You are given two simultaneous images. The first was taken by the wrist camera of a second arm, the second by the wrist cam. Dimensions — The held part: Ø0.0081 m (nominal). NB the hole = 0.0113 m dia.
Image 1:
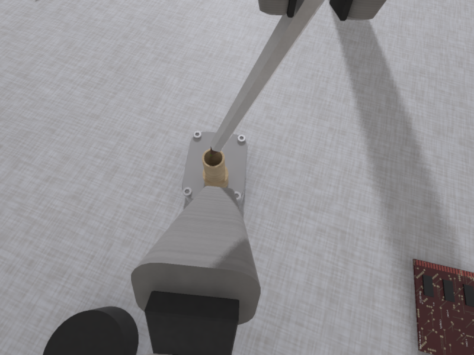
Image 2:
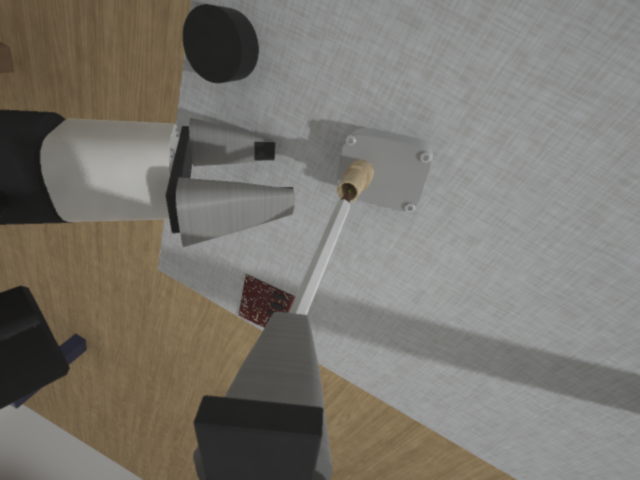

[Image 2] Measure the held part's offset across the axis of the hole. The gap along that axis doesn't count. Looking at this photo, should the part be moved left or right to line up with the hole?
It should be moved left.

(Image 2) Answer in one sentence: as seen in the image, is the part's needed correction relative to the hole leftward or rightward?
Its needed correction is leftward.

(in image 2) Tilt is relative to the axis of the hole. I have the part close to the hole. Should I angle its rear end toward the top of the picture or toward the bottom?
Top

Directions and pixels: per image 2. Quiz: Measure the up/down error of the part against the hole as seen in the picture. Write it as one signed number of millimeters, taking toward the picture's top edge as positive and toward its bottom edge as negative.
+1.5 mm

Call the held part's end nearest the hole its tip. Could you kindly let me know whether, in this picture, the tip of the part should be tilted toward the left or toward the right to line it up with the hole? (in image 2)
The tip should be tilted toward the left.
